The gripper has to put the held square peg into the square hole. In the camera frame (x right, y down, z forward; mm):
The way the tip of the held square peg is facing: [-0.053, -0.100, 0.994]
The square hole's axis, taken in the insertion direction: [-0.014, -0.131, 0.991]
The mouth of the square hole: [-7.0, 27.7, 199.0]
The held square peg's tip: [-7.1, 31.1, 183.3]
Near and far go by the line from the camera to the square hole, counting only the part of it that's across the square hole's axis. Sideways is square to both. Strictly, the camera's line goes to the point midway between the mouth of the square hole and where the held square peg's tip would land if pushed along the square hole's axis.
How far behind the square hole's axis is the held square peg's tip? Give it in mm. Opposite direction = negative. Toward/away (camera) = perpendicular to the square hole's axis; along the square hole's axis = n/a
1
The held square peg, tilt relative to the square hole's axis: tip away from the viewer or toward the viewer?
away
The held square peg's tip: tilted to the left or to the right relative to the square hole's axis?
left
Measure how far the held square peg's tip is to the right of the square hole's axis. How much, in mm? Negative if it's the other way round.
0
